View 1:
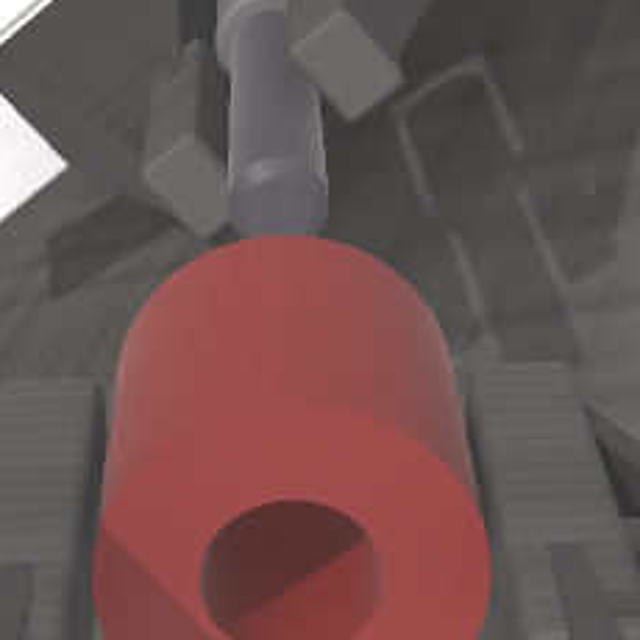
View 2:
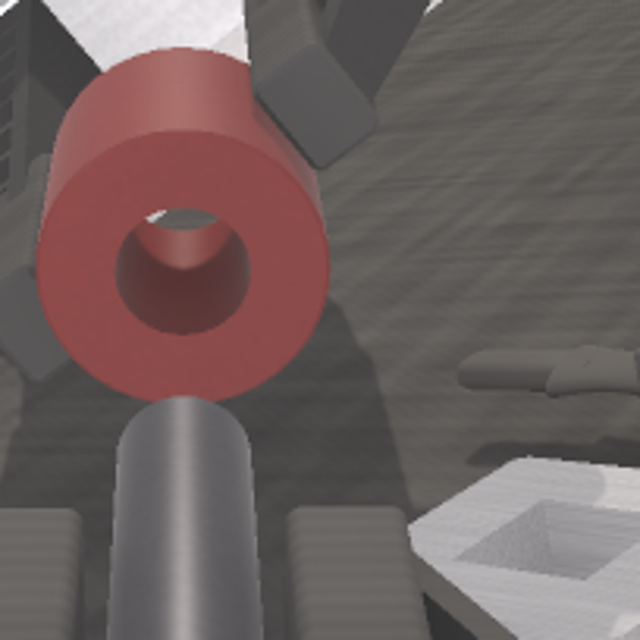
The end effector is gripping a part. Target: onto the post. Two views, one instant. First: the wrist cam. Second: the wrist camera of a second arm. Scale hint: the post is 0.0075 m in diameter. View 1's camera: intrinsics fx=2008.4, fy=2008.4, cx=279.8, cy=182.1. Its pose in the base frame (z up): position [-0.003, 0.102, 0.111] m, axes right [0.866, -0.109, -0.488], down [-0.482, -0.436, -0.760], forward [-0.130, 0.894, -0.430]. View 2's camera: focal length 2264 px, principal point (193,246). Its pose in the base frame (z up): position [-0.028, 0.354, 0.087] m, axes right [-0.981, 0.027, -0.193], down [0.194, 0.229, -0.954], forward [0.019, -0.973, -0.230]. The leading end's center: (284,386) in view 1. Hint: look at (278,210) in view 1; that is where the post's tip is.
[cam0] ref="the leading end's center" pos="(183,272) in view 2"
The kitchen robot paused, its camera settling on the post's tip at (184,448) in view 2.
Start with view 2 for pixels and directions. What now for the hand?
It's lined up and straight, so guide it straight on.
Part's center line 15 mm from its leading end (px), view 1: (289,516)
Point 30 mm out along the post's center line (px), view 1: (285,402)
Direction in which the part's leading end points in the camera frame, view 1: [-0.01, -0.37, 0.93]
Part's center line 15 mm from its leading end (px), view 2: (182,200)
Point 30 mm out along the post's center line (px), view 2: (182,261)
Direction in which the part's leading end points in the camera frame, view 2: [0.01, 0.35, -0.94]
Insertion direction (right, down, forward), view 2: [0.01, 0.35, -0.94]
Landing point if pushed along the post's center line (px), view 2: (184,448)
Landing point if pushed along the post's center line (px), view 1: (278,210)
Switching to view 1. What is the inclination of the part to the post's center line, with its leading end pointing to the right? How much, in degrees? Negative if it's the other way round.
0
